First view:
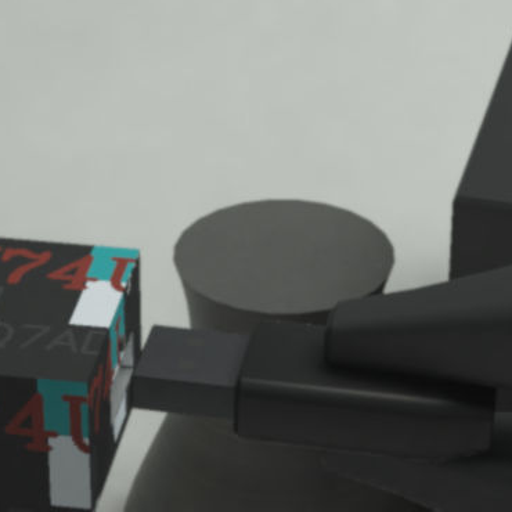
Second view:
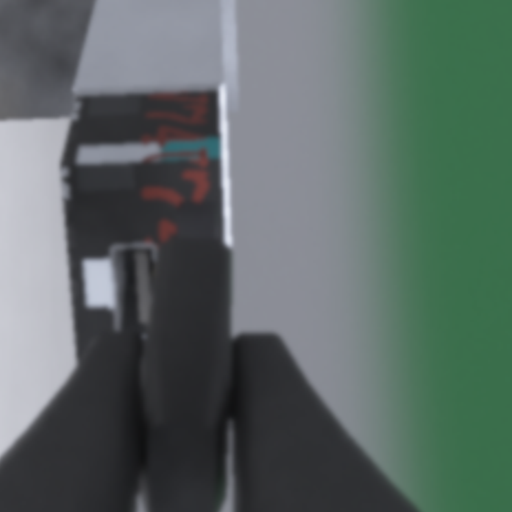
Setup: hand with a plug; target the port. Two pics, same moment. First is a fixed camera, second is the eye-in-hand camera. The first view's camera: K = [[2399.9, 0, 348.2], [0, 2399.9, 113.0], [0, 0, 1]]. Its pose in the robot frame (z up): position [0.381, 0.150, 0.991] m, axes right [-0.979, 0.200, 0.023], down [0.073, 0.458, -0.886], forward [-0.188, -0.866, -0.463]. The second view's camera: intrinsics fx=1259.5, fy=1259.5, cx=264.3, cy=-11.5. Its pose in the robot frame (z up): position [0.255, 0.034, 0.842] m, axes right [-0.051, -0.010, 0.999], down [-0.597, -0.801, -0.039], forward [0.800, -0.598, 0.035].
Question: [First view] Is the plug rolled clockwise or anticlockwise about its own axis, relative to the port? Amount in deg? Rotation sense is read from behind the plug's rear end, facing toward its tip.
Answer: 4 degrees clockwise
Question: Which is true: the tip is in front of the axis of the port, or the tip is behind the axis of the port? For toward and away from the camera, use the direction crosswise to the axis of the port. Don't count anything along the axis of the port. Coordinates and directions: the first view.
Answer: In front
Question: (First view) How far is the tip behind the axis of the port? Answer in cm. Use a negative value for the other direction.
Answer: -1.11
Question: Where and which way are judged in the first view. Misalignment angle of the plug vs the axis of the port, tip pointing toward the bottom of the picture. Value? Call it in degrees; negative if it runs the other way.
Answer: -1
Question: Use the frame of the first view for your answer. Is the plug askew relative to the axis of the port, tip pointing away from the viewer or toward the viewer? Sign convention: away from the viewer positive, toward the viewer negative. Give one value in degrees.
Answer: -1
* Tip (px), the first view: (141, 365)
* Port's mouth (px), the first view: (121, 379)
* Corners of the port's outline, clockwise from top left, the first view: (132, 334), (132, 368), (111, 426), (110, 391)
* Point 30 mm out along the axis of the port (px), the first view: (372, 402)
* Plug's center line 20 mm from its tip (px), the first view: (315, 385)
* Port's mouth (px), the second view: (135, 292)
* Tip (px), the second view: (197, 246)
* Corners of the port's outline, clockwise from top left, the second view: (112, 248), (153, 246), (158, 335), (119, 336)
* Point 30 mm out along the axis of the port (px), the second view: (120, 455)
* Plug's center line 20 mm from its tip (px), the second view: (190, 345)
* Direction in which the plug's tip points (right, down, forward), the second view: [-0.02, -0.30, 0.95]
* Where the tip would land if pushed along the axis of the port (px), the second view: (197, 229)
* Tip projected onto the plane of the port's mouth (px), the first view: (105, 362)
